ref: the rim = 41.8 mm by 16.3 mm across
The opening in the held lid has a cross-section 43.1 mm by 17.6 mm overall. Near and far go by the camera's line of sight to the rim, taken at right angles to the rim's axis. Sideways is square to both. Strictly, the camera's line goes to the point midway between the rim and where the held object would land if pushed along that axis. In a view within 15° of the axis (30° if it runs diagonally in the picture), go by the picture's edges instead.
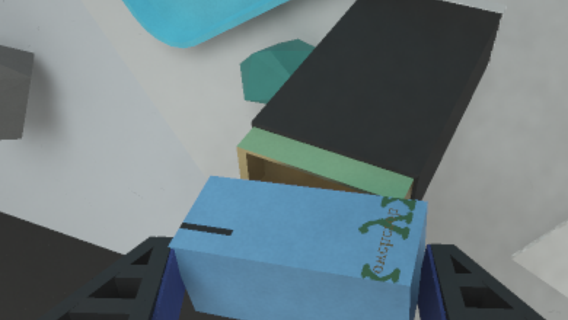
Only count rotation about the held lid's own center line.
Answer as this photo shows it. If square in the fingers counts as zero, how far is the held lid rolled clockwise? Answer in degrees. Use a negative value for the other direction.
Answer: -8
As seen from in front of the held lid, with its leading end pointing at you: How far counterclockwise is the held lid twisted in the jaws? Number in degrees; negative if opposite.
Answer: -8
